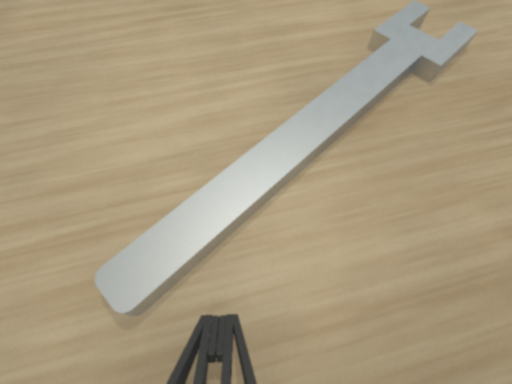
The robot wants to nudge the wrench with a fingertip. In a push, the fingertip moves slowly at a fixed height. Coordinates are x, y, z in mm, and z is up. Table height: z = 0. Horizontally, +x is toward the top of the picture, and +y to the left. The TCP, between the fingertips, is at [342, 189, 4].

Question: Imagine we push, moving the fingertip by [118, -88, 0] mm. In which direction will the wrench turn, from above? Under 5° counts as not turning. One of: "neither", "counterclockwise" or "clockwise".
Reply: neither

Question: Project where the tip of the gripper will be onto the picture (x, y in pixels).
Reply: [401, 74]
